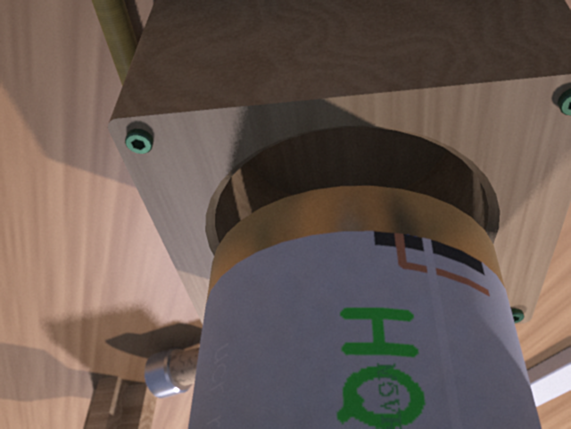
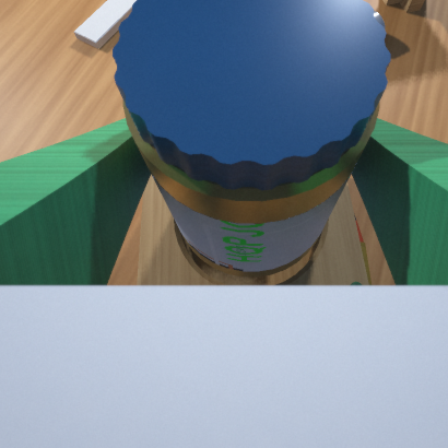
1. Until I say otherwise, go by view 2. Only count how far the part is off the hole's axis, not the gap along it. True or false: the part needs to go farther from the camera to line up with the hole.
False
